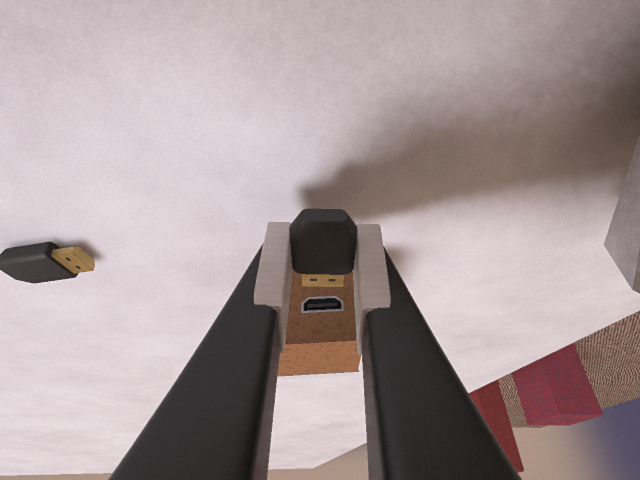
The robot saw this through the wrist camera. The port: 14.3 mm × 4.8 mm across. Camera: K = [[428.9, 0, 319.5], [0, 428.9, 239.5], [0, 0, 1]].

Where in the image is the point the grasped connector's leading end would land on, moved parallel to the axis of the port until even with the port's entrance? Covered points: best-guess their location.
(322, 304)

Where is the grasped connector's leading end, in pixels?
(322, 281)

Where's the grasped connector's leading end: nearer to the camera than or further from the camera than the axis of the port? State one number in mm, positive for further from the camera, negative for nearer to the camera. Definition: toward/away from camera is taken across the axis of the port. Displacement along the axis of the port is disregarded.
0.0

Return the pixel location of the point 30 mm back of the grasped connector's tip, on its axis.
(323, 222)

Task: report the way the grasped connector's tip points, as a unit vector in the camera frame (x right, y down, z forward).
[0.00, 0.65, 0.76]

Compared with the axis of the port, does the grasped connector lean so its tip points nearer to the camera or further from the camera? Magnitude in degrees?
nearer, 6°

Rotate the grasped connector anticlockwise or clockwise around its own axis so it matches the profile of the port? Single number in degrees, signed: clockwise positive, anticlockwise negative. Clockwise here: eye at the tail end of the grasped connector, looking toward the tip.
-5

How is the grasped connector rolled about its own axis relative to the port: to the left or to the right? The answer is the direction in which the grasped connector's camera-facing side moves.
left

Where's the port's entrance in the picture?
(322, 304)

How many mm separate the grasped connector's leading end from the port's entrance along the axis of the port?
17.4 mm

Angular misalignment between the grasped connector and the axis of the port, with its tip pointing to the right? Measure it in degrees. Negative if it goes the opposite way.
0

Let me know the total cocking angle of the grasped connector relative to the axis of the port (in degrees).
6°
